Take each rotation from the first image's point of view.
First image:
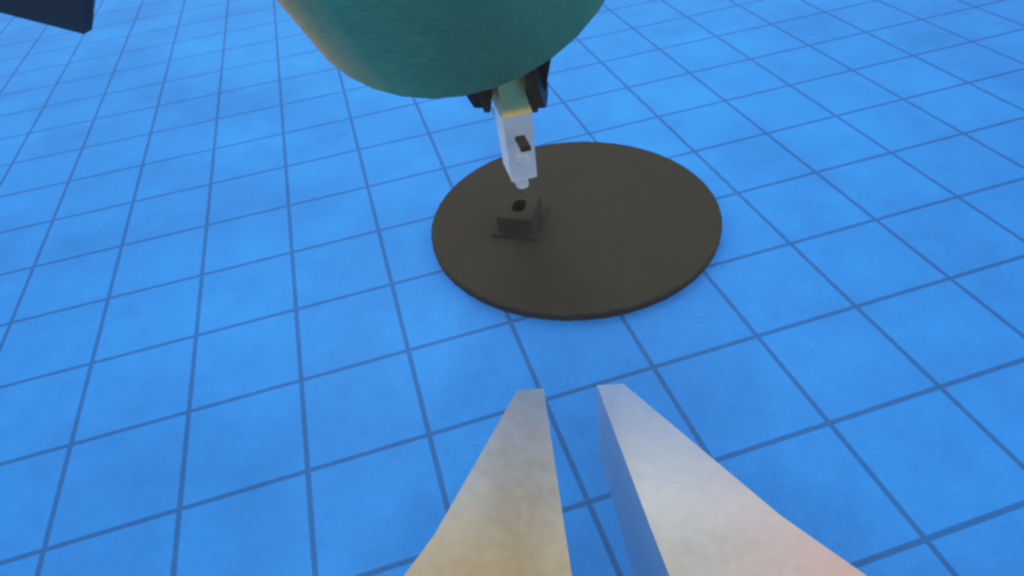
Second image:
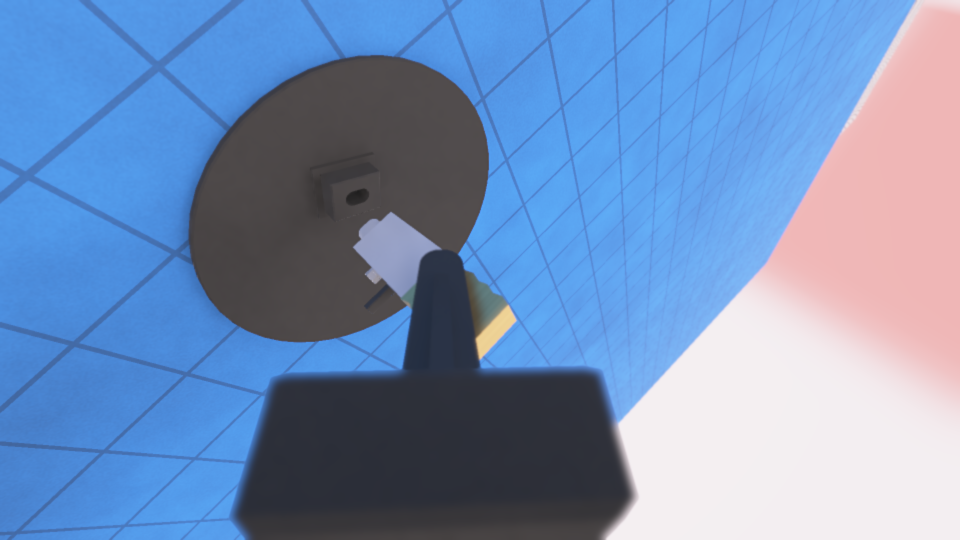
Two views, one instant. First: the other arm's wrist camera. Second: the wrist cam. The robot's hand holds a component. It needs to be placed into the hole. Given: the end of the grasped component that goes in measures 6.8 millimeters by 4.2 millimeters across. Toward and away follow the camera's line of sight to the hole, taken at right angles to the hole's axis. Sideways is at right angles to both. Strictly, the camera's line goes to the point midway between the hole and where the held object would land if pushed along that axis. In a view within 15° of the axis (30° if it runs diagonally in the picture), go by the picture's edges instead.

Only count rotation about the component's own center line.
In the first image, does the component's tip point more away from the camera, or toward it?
Away

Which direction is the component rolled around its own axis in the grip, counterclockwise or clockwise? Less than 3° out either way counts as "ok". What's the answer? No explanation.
Counterclockwise

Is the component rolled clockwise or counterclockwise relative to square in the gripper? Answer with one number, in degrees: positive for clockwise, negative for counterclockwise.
-23.9
